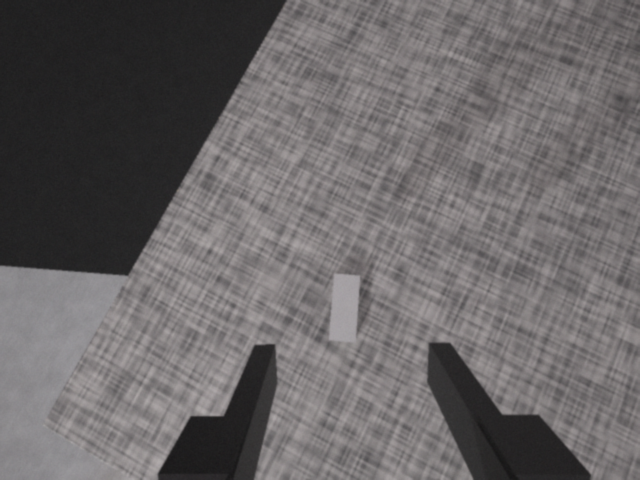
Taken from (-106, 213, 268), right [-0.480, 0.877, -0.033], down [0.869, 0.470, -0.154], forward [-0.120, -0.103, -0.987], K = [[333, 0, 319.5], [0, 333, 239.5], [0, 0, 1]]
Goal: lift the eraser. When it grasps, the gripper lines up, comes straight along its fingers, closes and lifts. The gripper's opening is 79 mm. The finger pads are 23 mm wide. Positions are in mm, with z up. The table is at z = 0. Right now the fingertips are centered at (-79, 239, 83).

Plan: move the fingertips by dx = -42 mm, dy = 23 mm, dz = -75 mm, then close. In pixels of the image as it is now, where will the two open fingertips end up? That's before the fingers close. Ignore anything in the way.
(346, 306) and (450, 305)

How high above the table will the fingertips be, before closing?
8 mm

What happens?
A finger hits the eraser on the way in.
